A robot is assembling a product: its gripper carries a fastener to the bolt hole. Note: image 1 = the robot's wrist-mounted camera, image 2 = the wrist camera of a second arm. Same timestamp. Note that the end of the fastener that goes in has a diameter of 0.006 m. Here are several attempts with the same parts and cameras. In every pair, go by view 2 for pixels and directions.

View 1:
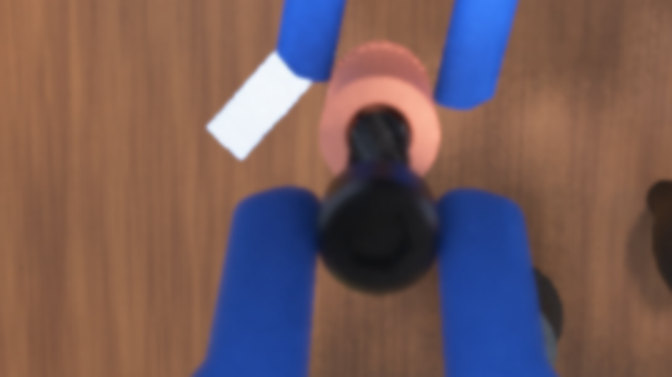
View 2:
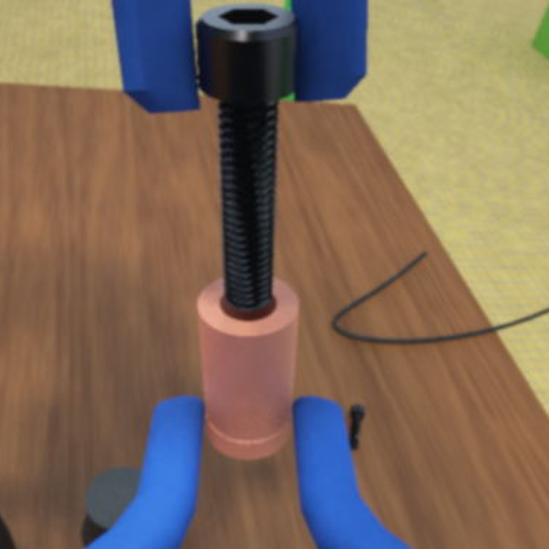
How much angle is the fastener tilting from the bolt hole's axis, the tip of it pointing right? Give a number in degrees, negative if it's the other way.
0
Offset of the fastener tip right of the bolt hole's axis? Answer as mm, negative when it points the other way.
0.0
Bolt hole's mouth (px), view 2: (248, 302)
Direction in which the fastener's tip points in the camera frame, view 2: [0.00, 0.72, 0.70]

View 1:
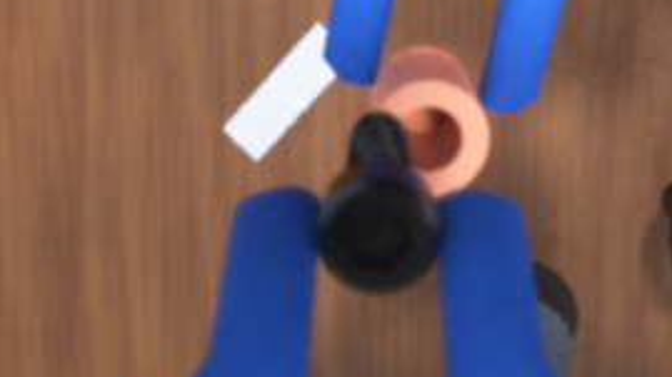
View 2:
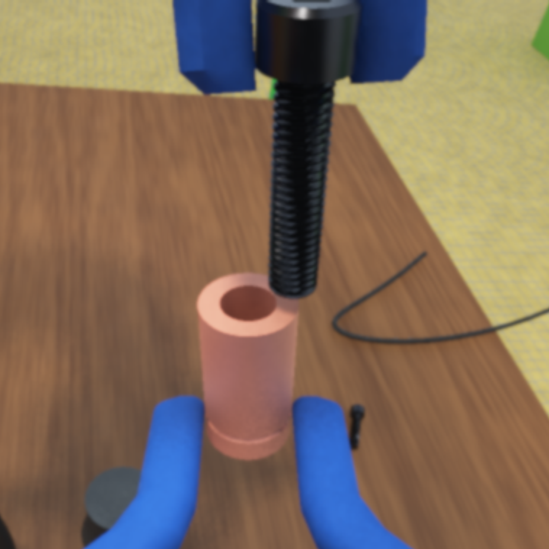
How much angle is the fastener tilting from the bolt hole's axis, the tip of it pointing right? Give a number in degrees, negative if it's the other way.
0
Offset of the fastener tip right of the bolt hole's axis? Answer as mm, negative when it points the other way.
5.2
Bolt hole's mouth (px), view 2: (248, 302)
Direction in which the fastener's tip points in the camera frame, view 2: [0.00, 0.72, 0.70]

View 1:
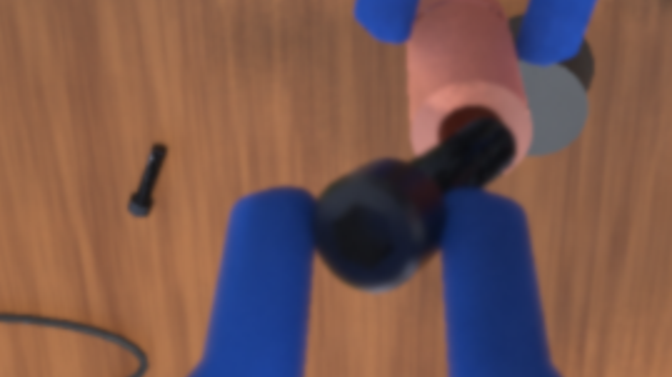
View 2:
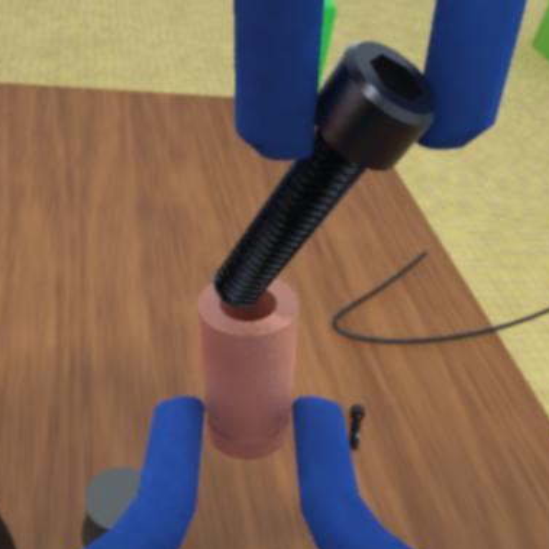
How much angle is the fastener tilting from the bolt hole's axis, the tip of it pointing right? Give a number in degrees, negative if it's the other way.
-26
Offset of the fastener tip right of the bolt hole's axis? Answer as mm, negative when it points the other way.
-1.6
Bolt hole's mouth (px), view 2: (248, 302)
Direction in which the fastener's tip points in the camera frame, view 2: [-0.44, 0.47, 0.76]

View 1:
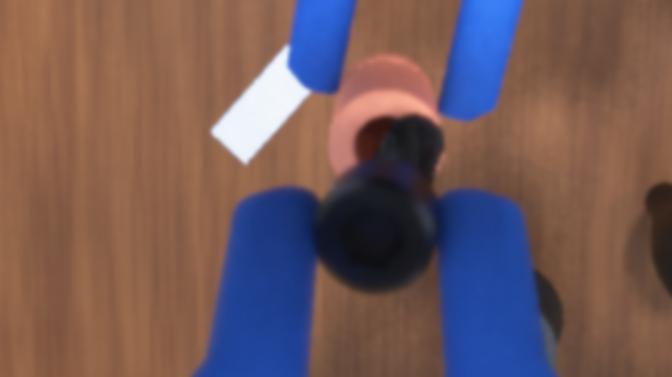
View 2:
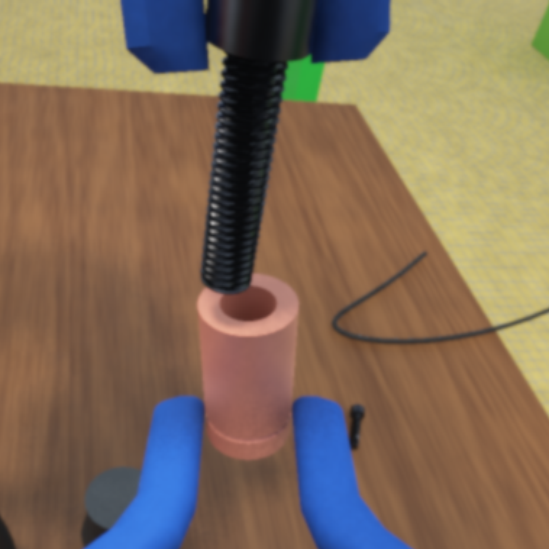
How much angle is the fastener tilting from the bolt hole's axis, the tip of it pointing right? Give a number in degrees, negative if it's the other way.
-8
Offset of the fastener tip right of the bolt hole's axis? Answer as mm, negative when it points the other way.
-2.6
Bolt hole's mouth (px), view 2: (248, 302)
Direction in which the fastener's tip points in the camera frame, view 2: [-0.14, 0.73, 0.68]

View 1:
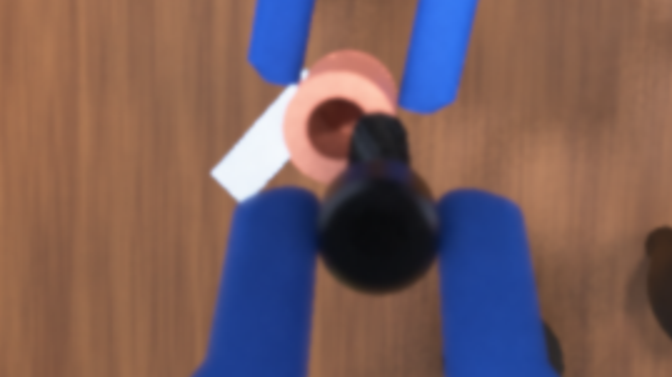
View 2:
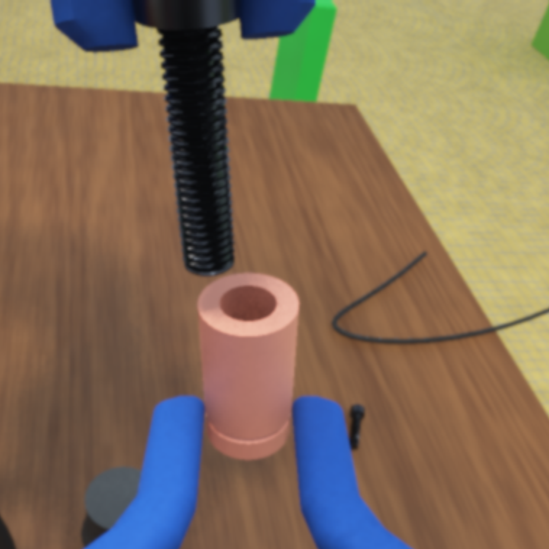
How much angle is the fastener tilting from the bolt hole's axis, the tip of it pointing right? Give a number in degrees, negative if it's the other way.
2
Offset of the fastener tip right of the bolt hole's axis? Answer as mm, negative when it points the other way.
-4.5
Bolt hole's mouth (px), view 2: (248, 302)
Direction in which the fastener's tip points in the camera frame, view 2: [0.03, 0.76, 0.65]

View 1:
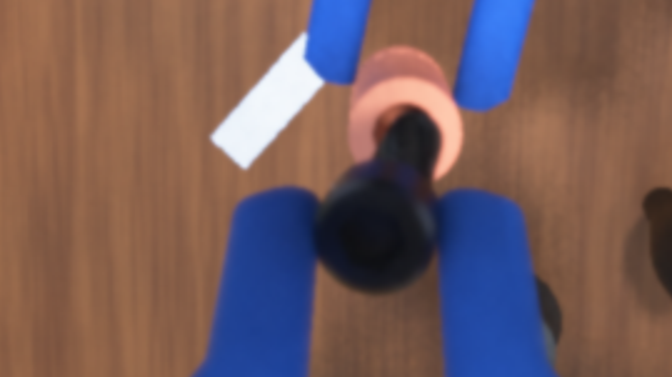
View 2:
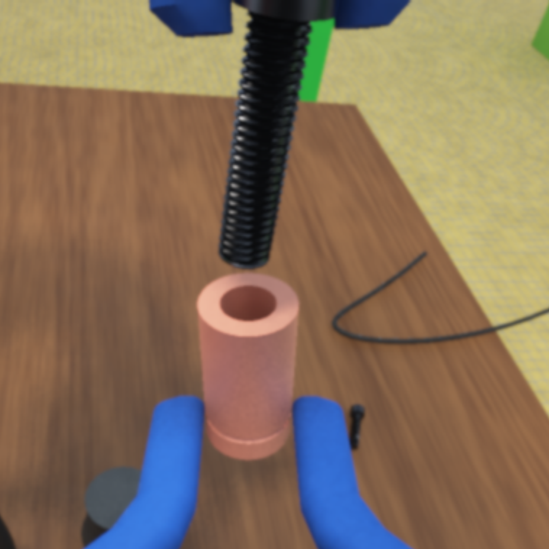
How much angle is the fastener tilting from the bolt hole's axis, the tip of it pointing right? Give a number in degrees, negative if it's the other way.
-8
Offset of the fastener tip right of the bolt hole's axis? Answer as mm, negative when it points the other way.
-0.5
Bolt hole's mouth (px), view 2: (248, 302)
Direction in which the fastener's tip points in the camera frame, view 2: [-0.14, 0.74, 0.66]
